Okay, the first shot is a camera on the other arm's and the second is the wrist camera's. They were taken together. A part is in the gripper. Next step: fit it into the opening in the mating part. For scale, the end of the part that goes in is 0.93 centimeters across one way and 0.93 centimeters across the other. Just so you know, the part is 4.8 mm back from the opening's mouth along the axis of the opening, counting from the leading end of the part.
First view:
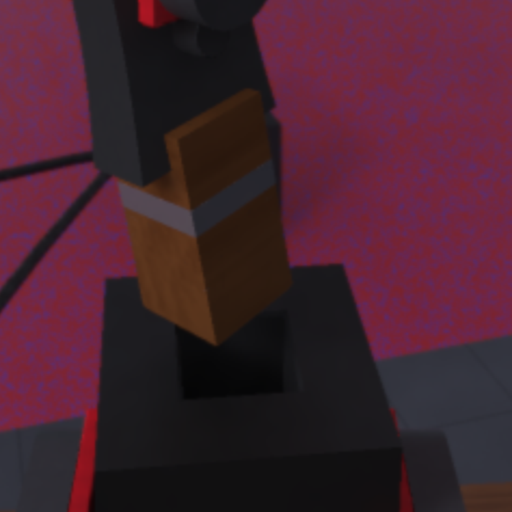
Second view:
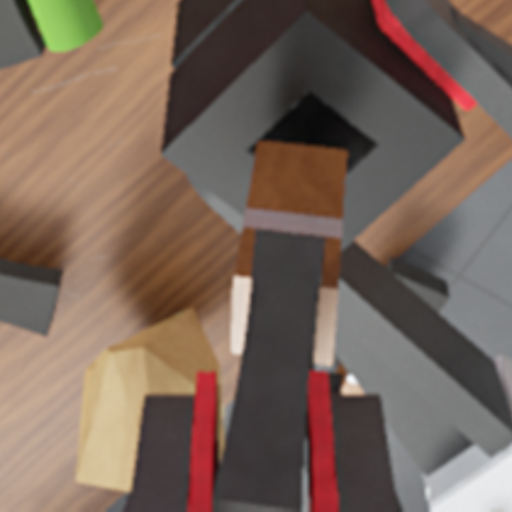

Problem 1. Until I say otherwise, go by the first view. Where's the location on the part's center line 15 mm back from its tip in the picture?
[189, 141]
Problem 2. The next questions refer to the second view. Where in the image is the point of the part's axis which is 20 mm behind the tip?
[281, 336]
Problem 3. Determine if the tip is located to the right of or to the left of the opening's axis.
left
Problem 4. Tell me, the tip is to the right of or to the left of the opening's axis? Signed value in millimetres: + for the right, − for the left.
-1.6
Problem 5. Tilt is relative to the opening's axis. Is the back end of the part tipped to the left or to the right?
left
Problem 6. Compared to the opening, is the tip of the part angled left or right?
Right.
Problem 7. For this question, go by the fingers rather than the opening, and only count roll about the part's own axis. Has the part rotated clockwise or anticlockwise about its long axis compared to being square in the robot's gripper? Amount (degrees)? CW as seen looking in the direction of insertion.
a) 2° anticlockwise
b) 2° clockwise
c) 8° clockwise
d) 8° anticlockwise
b
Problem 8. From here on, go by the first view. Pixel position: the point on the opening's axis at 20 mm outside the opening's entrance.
[234, 143]
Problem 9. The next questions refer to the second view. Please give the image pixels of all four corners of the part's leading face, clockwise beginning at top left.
[260, 140], [345, 150], [339, 216], [257, 206]
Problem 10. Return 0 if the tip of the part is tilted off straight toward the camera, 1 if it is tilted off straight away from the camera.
0
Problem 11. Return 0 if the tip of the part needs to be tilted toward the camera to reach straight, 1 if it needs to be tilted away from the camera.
1
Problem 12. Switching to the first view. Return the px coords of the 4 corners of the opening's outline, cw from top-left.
[178, 319], [283, 312], [299, 388], [182, 397]
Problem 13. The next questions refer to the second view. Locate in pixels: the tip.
[300, 178]
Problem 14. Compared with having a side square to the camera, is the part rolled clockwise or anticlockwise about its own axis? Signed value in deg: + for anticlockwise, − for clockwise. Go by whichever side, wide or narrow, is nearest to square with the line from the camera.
2
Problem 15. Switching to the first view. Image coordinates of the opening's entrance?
[236, 352]
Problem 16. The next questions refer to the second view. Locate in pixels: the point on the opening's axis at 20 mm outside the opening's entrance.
[326, 278]
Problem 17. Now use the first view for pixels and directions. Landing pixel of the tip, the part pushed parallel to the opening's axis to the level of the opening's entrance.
[219, 346]
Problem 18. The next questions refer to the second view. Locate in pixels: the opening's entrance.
[312, 147]
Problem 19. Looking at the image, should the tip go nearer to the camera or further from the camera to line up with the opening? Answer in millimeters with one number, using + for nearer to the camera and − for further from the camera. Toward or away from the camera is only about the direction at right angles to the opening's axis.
0.3
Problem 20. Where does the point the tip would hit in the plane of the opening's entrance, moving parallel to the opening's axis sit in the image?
[298, 151]
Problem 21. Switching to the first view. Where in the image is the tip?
[218, 298]
